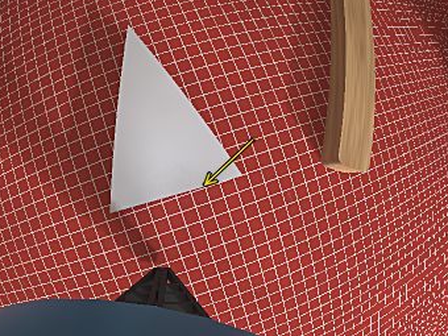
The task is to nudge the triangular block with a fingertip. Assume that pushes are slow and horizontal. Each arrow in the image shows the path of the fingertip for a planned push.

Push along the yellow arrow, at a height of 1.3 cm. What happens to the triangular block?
It slides, and turns clockwise by about 25° (seen from above).
